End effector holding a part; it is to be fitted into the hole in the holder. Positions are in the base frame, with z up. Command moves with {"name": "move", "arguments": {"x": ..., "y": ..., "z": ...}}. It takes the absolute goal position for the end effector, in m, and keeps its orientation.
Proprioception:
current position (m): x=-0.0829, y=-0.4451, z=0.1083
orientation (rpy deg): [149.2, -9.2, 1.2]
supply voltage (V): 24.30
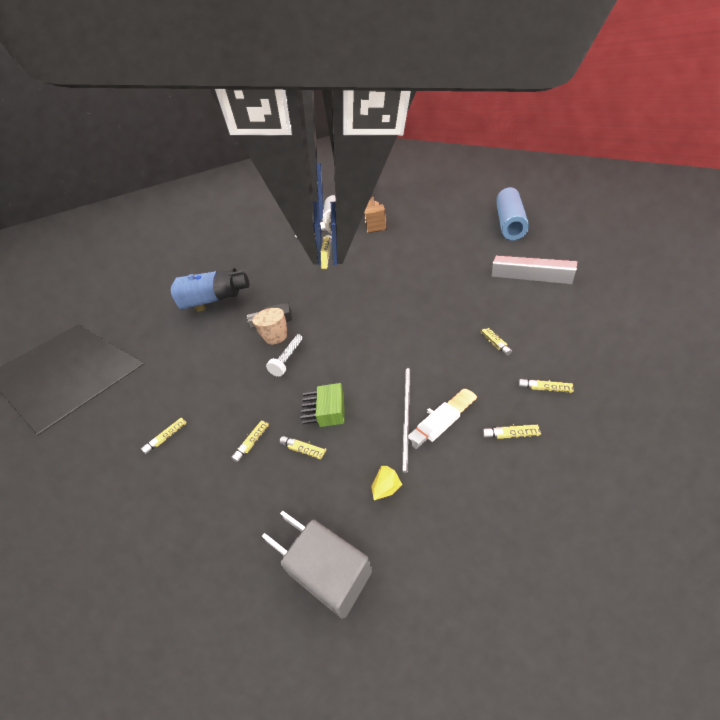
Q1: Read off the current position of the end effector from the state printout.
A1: x=-0.0829, y=-0.4451, z=0.1083
